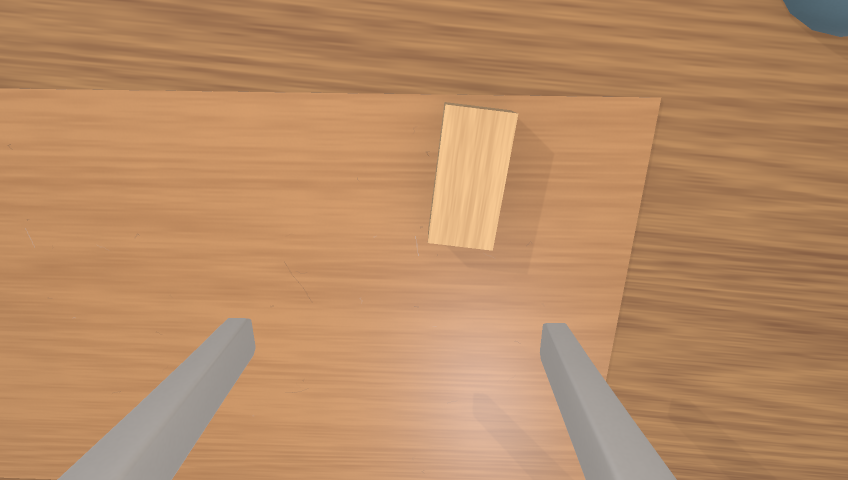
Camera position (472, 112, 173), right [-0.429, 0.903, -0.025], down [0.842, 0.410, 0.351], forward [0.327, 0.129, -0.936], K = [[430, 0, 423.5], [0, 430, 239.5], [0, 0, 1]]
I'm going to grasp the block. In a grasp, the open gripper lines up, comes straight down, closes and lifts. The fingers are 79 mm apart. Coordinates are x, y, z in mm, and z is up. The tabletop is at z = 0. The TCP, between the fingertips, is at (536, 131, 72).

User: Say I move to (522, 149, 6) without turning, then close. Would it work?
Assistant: Yes

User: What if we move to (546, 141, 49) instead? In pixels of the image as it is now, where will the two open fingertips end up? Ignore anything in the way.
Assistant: (301, 328) and (537, 332)

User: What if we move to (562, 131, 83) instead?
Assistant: (208, 430) and (501, 436)

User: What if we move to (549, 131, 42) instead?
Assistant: (277, 312) and (503, 315)

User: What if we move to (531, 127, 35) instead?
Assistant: (289, 260) and (515, 262)

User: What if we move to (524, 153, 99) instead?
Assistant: (316, 398) and (691, 405)
